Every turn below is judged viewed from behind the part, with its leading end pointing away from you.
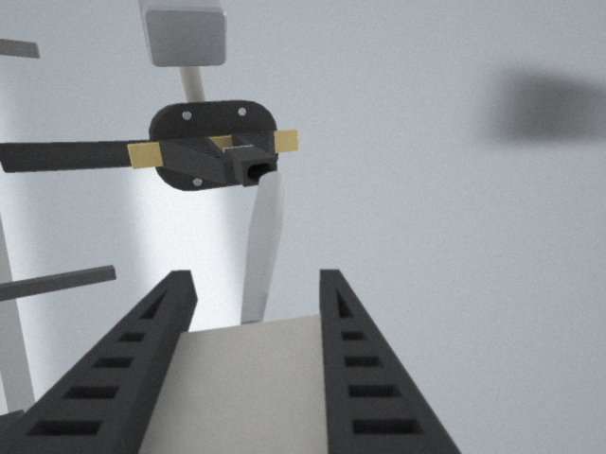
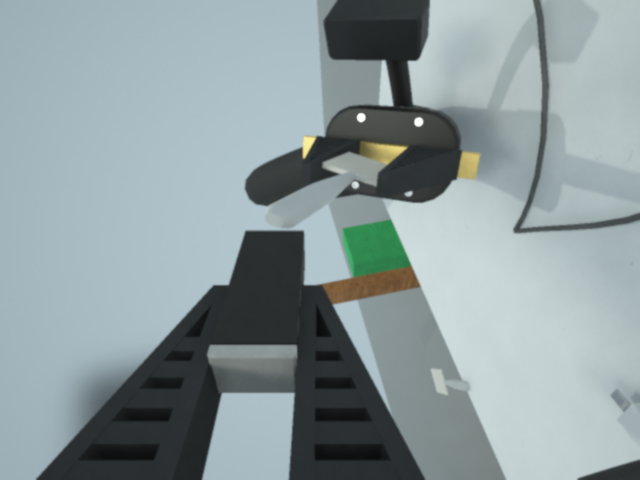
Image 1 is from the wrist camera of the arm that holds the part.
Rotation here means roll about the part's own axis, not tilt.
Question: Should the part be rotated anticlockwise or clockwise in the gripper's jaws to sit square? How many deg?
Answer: Clockwise, 11°
